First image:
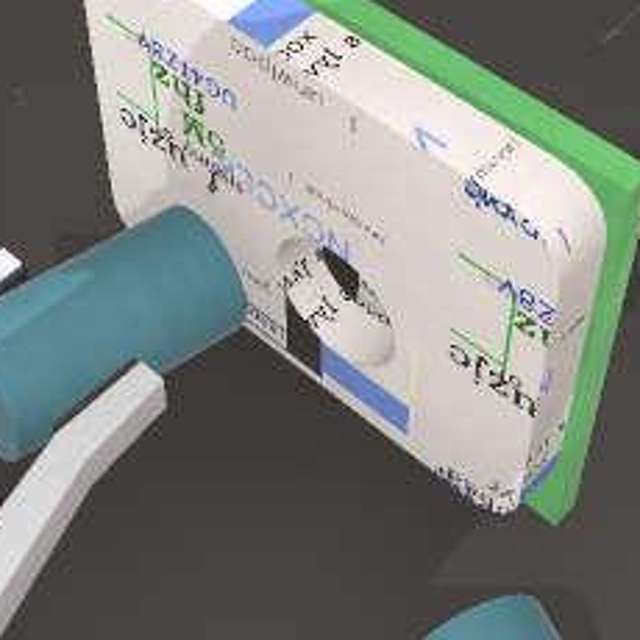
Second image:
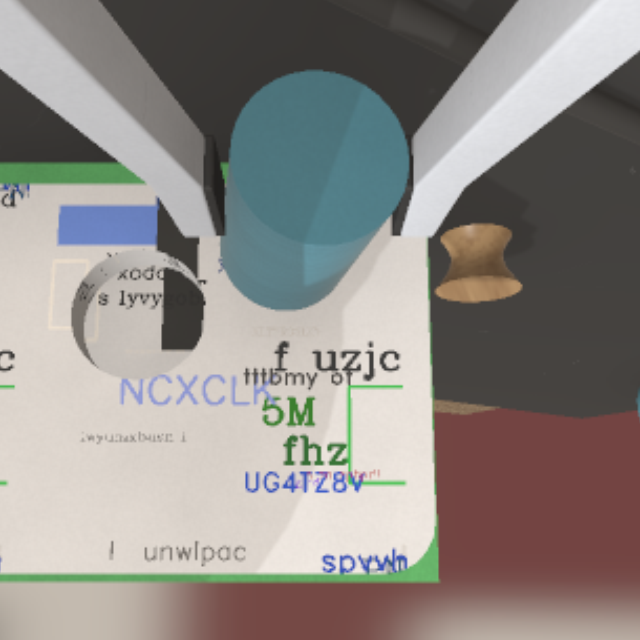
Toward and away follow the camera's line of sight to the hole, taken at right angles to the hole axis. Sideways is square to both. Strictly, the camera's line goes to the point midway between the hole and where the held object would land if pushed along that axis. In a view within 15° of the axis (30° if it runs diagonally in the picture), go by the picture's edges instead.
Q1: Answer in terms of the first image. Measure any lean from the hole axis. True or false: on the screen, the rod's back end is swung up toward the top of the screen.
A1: True
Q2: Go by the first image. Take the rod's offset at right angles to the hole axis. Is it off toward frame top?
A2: Yes
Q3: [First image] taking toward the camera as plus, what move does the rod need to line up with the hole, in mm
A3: +26.5 mm
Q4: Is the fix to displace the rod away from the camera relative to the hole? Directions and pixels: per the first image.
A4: No
